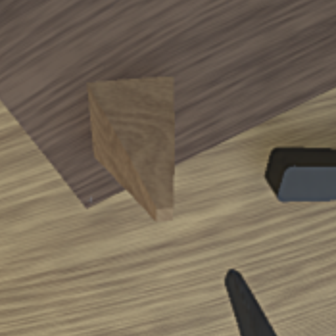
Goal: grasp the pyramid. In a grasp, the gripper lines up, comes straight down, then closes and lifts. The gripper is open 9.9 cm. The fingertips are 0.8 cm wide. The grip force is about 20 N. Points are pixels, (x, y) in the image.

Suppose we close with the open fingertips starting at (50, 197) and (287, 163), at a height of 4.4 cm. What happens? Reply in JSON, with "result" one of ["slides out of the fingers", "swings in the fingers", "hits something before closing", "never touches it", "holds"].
{"result": "holds"}
